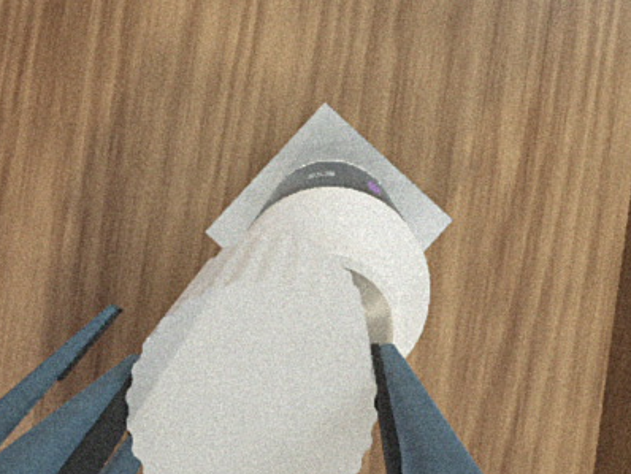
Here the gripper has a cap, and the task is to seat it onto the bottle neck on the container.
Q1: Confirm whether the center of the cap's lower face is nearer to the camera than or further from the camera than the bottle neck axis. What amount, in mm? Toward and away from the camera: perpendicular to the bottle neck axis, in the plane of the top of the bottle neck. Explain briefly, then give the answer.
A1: Leading end at [274, 323], bottle neck at [329, 331]
Gap along the axis ≈ 2.0 mm
Pushed straight on, it lands at [275, 319]
Its miss has a component of 5.2 px nearer to the camera
Scale that way ≈ 3.29 px/mm
Offset = 5.2 / 3.29 = 1.6 mm
Answer: Nearer, 1.6 mm
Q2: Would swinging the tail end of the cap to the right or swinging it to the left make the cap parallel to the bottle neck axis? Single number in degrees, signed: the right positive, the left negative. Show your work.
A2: Leading end at [274, 323]
30 mm back along its center line: [253, 401]
If it were straight, that would be at [253, 401]
The difference has a component of 0.0 px to the left
At about 4.53 px/mm, that's 0.0 / 4.53 = 0.0 mm
Its tail end leans asin(0.0 / 30) = 0° that way
Answer: 0
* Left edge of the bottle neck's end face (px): [253, 322]
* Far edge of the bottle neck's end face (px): [319, 407]
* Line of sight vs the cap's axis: 31°
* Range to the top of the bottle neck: 13.6 cm
